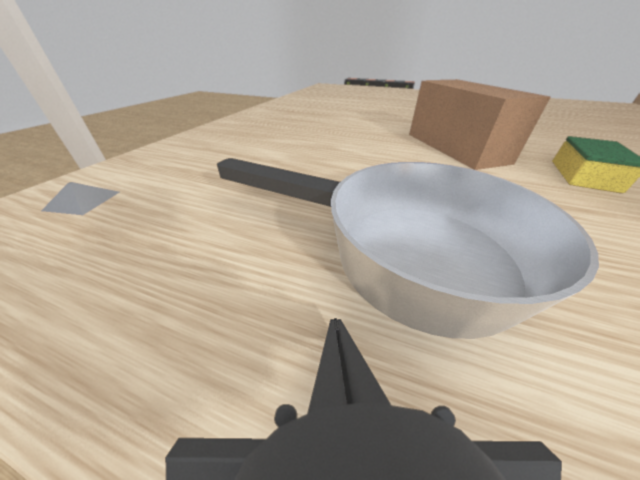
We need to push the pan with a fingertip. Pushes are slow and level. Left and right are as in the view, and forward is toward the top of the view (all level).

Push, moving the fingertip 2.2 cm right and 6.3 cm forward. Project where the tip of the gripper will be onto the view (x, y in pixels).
(358, 258)

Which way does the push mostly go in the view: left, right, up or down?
up

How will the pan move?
It slides, and turns clockwise by about 10° (seen from above).
